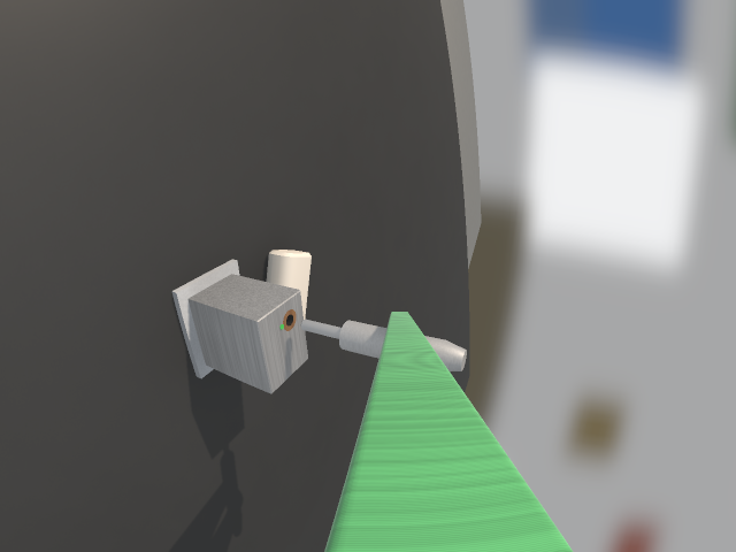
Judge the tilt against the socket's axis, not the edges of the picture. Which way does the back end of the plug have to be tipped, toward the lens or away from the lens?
Away from the lens

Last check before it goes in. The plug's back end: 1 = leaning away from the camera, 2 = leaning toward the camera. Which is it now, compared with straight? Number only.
2

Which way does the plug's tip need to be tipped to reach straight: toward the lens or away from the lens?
Toward the lens, by 2°.
